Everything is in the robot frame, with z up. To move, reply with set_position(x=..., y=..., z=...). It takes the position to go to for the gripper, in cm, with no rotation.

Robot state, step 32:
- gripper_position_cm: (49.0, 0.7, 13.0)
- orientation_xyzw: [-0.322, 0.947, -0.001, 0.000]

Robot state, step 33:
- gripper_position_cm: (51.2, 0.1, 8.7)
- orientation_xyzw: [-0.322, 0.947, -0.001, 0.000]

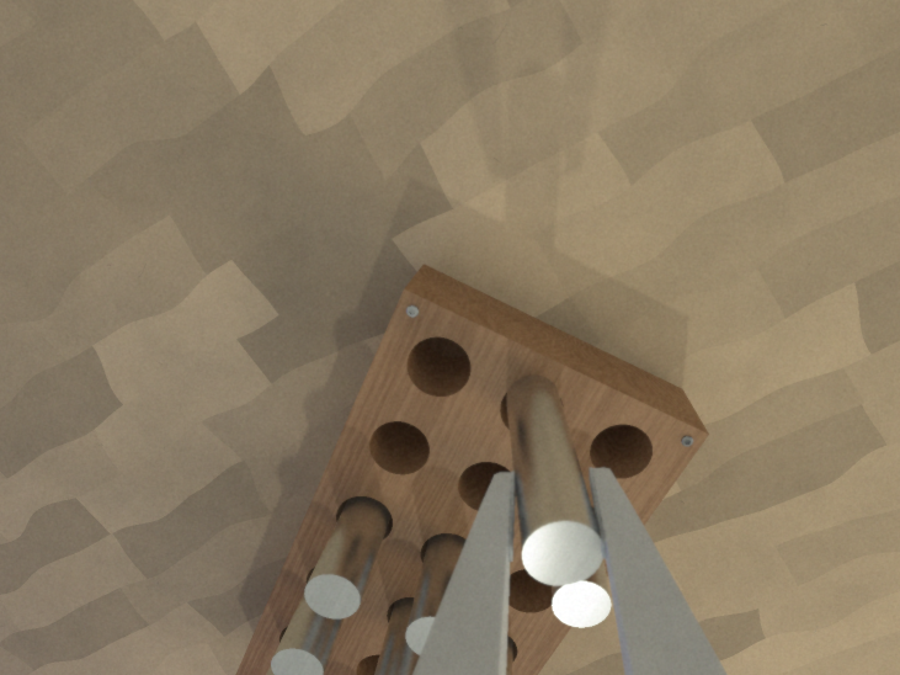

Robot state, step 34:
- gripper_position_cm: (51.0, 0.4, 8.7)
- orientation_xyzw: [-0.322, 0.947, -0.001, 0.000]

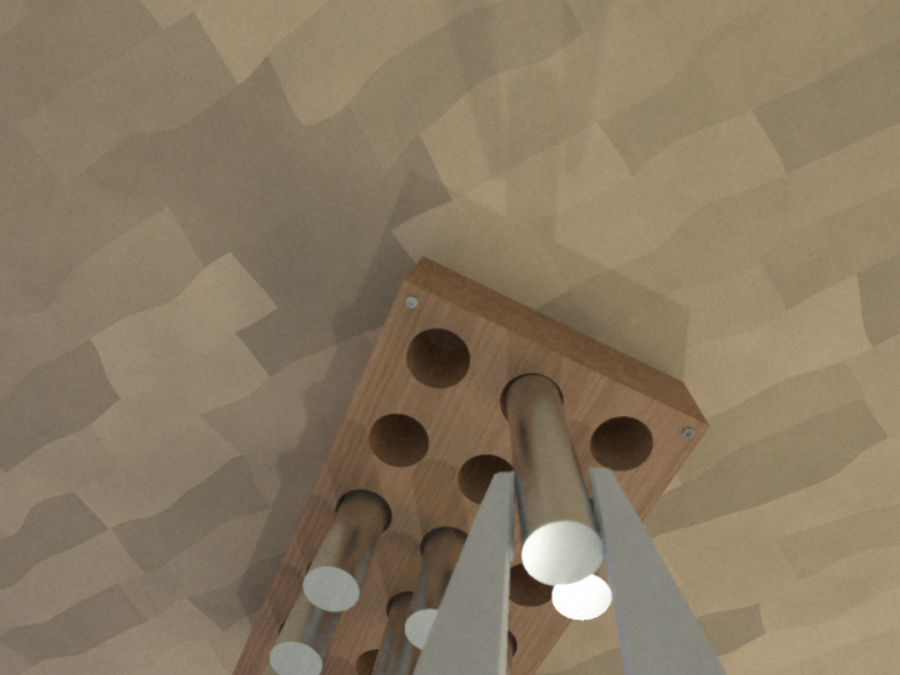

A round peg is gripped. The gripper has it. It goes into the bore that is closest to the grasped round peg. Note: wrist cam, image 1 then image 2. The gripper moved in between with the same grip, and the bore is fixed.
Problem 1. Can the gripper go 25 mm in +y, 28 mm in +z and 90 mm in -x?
set_position(x=42.0, y=2.9, z=11.5)
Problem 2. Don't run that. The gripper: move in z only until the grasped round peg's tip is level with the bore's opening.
set_position(x=51.0, y=0.4, z=8.6)
